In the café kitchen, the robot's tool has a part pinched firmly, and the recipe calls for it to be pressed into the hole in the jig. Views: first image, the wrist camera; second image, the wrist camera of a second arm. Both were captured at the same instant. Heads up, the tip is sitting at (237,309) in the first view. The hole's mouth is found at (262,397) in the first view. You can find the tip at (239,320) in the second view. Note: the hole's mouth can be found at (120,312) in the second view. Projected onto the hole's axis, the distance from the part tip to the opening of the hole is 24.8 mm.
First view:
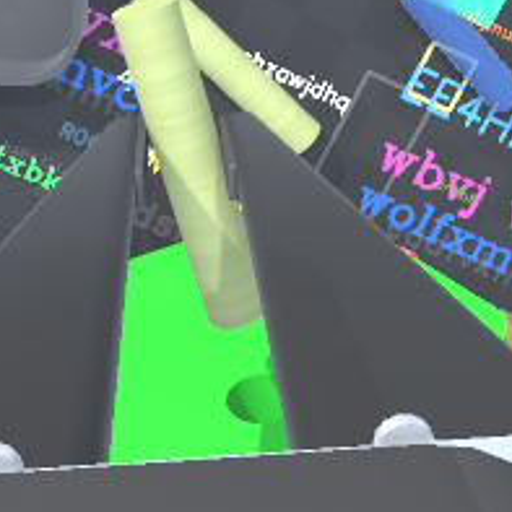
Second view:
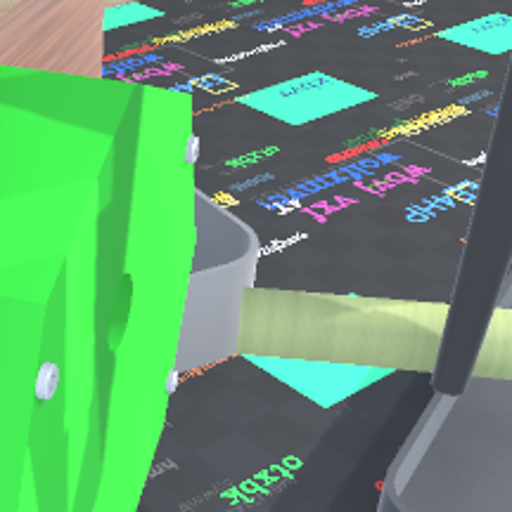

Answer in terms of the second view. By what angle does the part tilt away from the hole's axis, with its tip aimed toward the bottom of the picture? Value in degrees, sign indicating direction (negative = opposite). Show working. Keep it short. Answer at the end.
Tip at (239,320)
50 mm back along its center line: (490,342)
If it were straight, that would be at (490,368)
The difference has a component of 25.3 px toward the top of the picture
At about 5.07 px/mm, that's 25.3 / 5.07 = 5.0 mm
Its rear end leans asin(5.0 / 50) = 6° that way, so its tip points toward the bottom of the picture
=> 6

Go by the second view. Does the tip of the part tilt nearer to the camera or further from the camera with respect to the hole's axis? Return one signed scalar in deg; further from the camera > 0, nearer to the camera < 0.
-7

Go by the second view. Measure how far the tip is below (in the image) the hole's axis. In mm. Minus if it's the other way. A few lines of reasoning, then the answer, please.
Tip at (239,320), hole at (120,312)
Gap along the axis ≈ 24.8 mm
Pushed straight in, it lands at (125,298)
Its miss has a component of 14.8 px toward the top of the picture
Scale that way ≈ 4.7 px/mm
Offset = 14.8 / 4.7 = 3.1 mm
=> -3.1

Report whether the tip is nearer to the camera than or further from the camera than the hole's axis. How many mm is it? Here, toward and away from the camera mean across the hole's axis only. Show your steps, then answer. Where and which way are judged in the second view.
The second view: tip at (239,320), hole at (120,312)
The first view: tip at (237,309), hole at (262,397)
Let g be the gap along the axis, d the offset away from the second view's camera, and s the offset downward in the second view
s ≈ -3.2 mm
In the second view it looks 24.6 mm out along the axis: 0.97 g + 0.23 d = 24.6
In the first view it looks -3.3 mm across the axis (right is positive): -0.86 d + 0.52 s = -3.3
Solving: g = 24.9 mm, d = 1.9 mm
=> further, 1.9 mm
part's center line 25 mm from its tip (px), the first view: (207,213)
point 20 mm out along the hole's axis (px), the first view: (253,322)
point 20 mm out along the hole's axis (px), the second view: (212,330)
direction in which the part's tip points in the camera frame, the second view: [-0.98, -0.11, 0.16]
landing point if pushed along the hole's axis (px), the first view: (249,404)

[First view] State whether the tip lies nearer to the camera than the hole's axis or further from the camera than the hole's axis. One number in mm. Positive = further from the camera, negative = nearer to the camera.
-1.7
